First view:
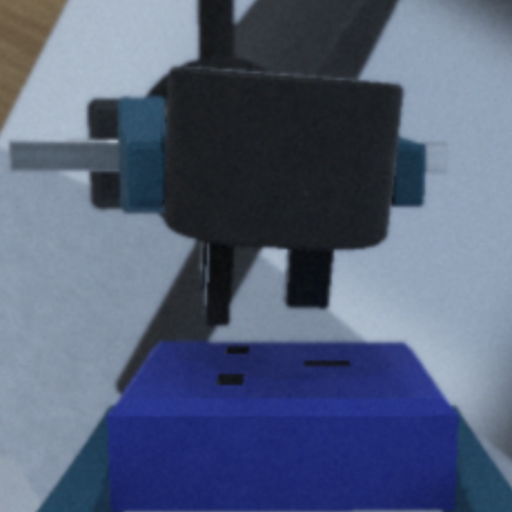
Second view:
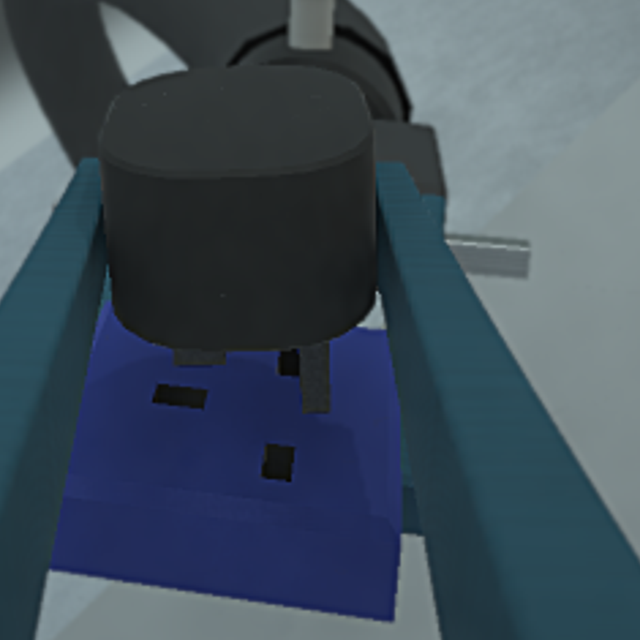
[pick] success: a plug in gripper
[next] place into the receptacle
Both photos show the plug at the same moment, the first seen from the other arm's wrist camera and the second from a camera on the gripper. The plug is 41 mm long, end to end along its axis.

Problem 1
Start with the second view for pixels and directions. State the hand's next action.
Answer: Tilt the plug's tail end 4 deg right and 7 deg to the near side, pivoting on its leading end. Twist it 8 deg clockwise, as seen from its tail end. Shift the plug 3.5 mm left and 2.3 mm to the far side. Then push it straight in.
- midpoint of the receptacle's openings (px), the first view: (285, 363)
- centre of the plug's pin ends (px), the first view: (265, 304)
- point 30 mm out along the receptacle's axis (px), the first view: (285, 198)
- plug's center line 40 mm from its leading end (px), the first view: (281, 78)
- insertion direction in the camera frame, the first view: [0.00, 0.98, 0.18]
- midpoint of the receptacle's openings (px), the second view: (226, 401)
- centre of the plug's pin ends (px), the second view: (248, 358)
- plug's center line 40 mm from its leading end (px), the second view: (235, 115)
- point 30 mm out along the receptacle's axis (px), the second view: (227, 243)
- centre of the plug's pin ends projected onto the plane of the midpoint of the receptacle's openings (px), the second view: (247, 412)
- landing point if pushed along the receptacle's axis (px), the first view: (265, 361)
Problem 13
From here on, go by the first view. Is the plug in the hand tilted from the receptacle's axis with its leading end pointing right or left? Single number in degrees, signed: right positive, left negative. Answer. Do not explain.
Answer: -4
